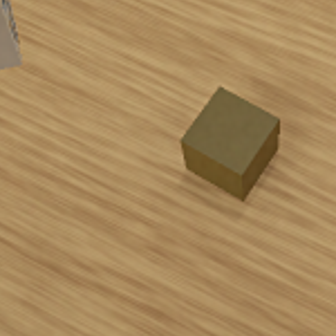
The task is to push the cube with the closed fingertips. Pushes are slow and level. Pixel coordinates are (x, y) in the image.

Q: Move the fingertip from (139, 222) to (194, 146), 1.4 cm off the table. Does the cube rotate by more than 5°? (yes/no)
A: yes
